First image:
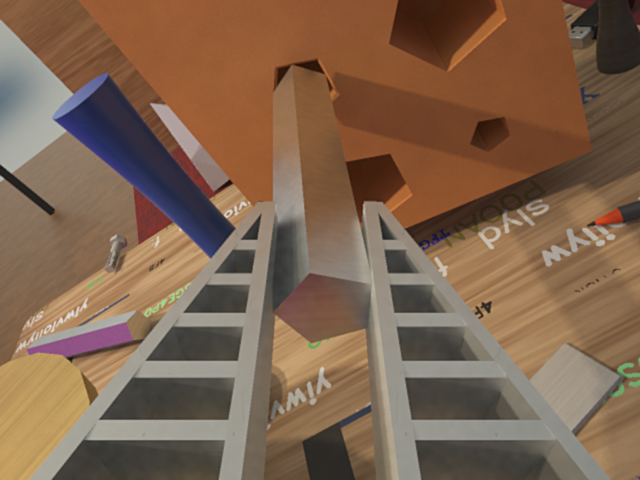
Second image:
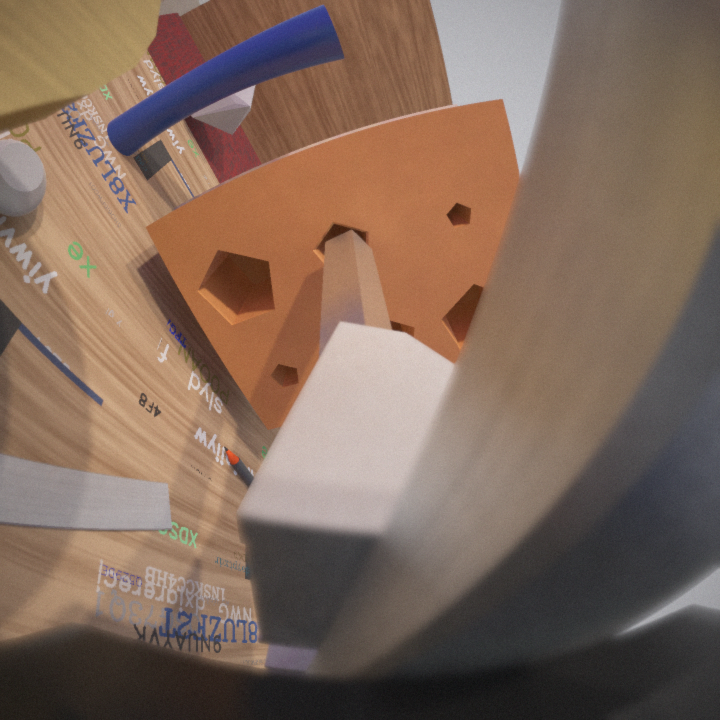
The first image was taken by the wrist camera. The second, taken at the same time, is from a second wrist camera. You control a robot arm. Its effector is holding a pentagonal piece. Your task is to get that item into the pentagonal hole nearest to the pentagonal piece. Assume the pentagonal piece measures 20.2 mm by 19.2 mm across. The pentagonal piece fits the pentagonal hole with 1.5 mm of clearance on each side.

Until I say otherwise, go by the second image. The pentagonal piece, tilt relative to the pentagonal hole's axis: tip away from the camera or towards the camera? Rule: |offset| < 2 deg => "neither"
towards
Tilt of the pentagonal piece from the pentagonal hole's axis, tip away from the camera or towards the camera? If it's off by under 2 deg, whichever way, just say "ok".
towards
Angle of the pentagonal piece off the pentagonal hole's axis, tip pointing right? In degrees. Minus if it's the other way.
-2
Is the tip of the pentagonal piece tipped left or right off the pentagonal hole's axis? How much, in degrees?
left, 2 deg
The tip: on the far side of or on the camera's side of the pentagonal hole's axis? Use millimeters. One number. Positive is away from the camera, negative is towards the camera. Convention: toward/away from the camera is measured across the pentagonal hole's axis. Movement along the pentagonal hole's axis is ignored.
-0.2
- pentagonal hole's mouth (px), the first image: (303, 91)
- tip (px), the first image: (302, 92)
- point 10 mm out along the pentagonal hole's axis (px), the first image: (303, 103)
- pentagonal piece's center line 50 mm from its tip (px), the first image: (310, 163)
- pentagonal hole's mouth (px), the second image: (343, 249)
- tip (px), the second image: (347, 252)
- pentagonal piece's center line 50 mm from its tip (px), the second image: (352, 310)
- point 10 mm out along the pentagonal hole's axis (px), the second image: (343, 256)
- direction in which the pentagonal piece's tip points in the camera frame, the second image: [-0.06, -0.63, 0.77]
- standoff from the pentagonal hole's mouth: 4.7 mm
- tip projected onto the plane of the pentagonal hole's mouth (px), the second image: (347, 249)
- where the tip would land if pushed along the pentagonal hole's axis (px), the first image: (302, 86)
